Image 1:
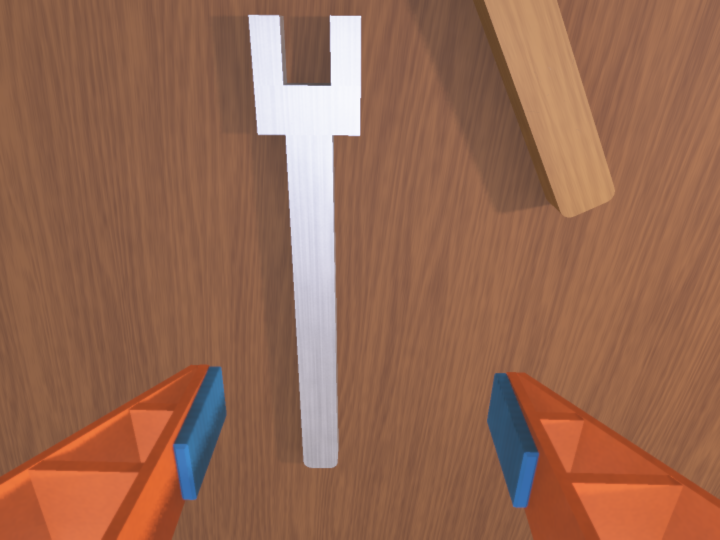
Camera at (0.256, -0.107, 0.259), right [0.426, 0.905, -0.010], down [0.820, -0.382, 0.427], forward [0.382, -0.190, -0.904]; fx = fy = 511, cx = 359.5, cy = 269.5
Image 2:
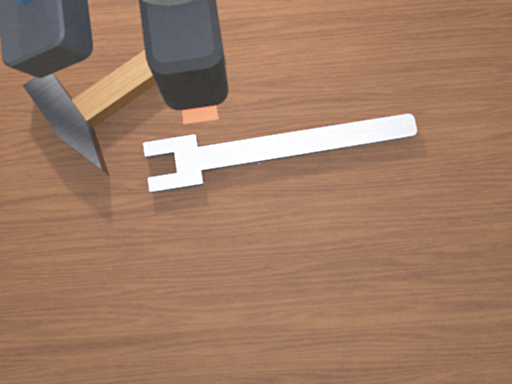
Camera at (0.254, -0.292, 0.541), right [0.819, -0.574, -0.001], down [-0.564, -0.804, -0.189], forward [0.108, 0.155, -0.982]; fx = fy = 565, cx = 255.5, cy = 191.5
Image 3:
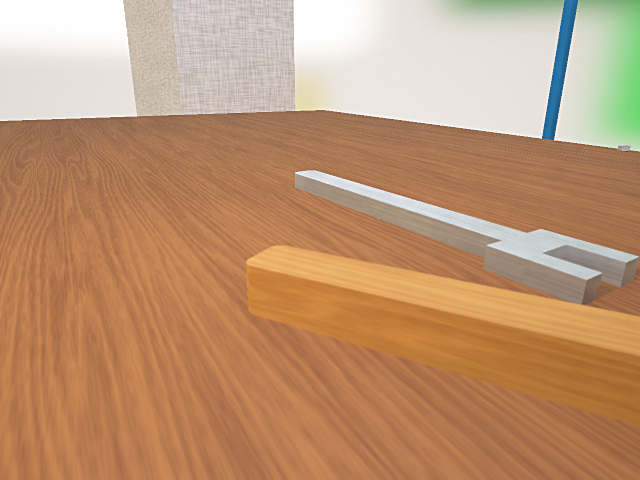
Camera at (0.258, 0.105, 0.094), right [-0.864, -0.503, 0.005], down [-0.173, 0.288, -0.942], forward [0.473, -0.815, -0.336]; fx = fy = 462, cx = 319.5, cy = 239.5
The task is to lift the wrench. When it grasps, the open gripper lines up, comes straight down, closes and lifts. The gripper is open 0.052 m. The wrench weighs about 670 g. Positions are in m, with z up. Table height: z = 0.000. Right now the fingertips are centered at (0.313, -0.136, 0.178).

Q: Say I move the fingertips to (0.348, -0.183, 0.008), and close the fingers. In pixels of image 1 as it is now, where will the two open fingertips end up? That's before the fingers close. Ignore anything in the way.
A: (261, 264) and (357, 266)

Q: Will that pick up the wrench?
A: Yes

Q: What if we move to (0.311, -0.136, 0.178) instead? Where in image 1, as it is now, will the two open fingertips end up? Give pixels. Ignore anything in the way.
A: (218, 382) and (486, 388)

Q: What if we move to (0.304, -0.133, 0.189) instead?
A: (190, 385) and (499, 392)

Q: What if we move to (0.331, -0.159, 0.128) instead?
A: (229, 352) and (399, 356)

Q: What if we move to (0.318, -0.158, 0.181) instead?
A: (138, 453) and (395, 459)

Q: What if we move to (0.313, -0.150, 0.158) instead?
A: (193, 356) and (413, 361)

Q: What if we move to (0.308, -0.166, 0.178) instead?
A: (80, 421) and (335, 427)

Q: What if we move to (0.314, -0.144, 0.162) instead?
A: (213, 356) and (440, 361)
